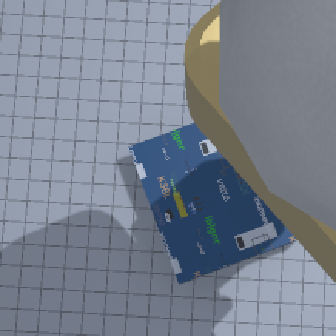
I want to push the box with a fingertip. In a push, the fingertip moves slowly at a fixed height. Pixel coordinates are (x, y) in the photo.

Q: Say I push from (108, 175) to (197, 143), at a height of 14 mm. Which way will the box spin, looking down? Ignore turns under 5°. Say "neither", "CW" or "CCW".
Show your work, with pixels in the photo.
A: In the photo, it goes mostly right.
The center of mass is at (213, 194).
The push's line passes above the center of mass.
Pushing right, above the center of mass, turns it clockwise.
Answer: CW
